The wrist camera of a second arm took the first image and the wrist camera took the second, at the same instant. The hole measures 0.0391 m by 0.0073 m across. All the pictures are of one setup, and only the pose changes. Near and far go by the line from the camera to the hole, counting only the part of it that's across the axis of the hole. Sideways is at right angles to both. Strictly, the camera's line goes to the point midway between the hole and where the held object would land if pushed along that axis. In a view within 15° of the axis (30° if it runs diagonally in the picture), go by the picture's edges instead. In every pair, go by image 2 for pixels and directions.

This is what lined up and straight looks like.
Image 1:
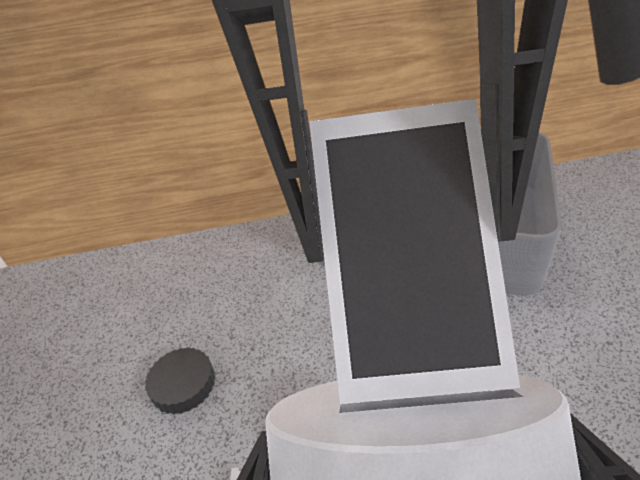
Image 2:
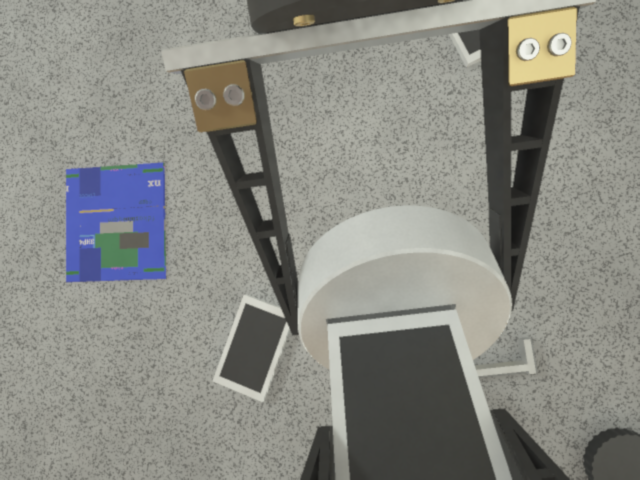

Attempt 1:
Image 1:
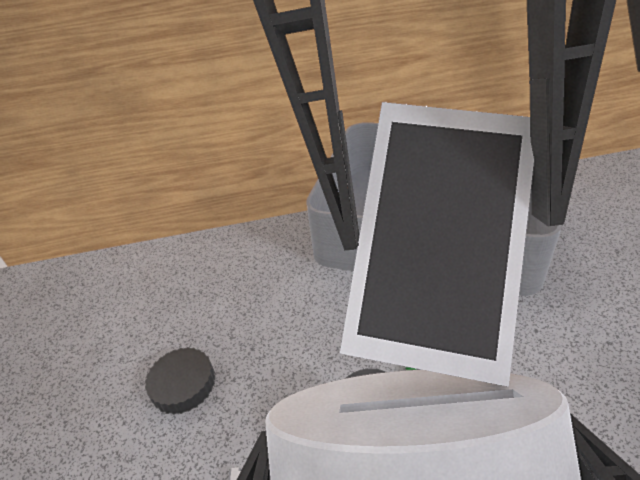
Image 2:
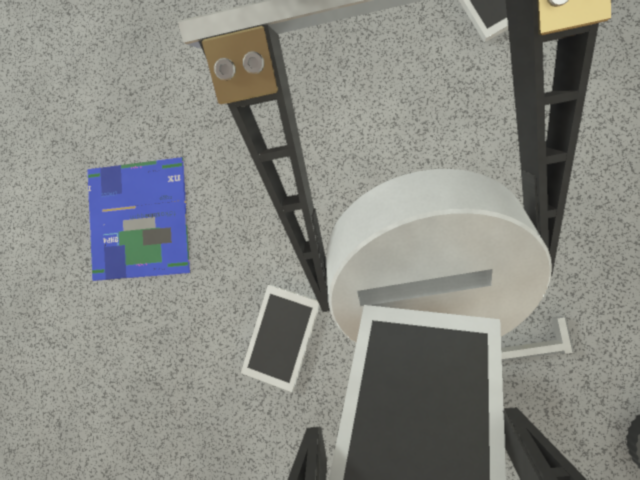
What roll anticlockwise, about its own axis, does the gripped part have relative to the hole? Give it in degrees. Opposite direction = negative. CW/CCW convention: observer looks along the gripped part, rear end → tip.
-3
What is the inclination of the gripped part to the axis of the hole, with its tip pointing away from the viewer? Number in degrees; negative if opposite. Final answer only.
-2
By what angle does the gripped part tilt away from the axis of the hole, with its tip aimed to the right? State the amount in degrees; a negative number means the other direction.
16
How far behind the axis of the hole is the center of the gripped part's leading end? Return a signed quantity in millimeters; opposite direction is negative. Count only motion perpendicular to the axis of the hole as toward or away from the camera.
6.5
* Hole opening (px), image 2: (424, 288)
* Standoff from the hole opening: 6.0 mm

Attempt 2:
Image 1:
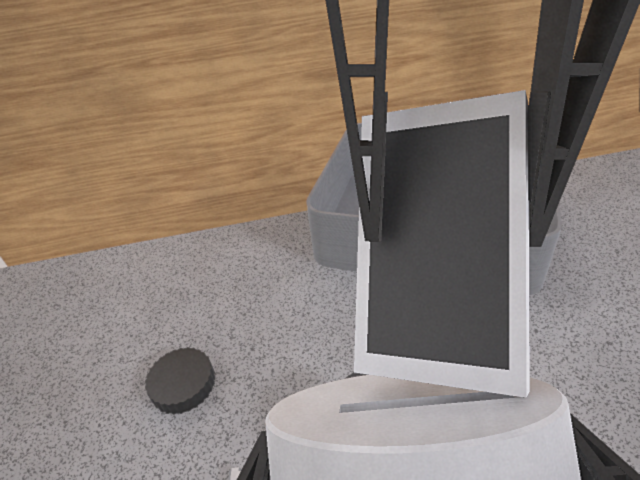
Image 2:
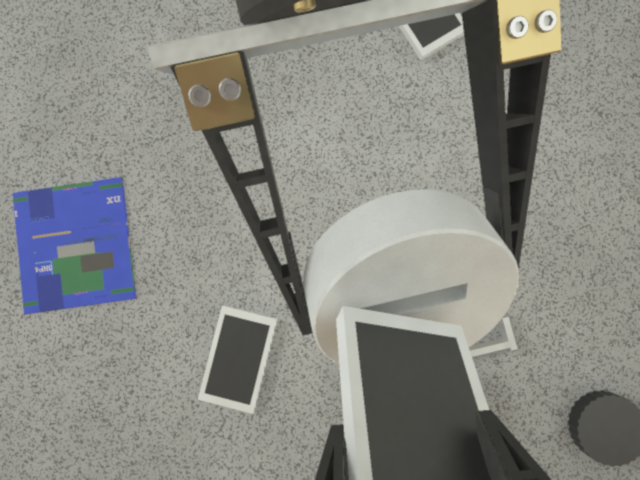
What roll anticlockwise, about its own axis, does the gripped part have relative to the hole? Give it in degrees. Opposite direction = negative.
-25
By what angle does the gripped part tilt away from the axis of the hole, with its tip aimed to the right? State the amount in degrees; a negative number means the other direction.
8
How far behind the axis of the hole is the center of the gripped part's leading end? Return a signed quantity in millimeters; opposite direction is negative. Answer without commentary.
2.4
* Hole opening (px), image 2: (404, 305)
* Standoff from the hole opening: 3.3 mm

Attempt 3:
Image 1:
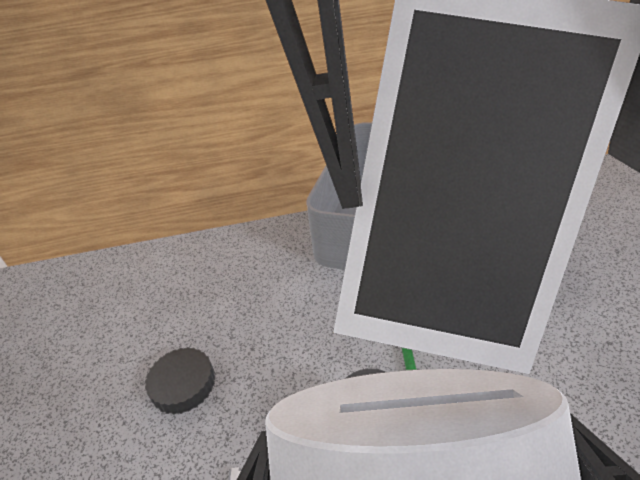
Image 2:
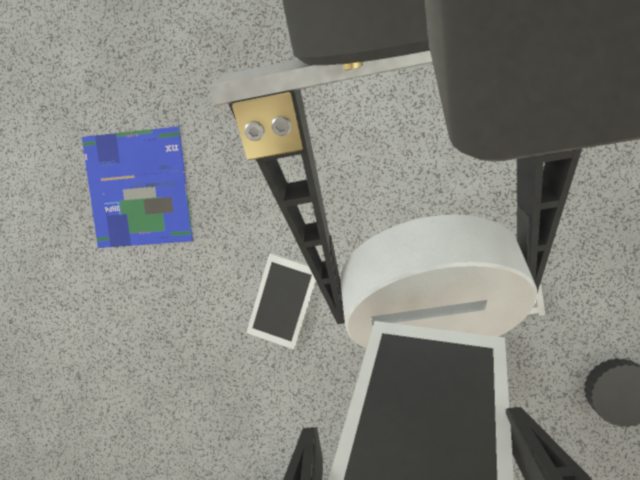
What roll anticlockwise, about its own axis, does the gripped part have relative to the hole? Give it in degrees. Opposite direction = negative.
-3
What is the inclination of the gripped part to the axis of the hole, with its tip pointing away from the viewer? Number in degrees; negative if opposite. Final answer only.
25
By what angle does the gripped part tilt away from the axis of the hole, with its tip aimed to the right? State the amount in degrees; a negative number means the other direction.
14
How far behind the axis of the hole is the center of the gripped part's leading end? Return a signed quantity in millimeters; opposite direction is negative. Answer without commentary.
-10.1
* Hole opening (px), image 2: (428, 313)
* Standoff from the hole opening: 13.4 mm
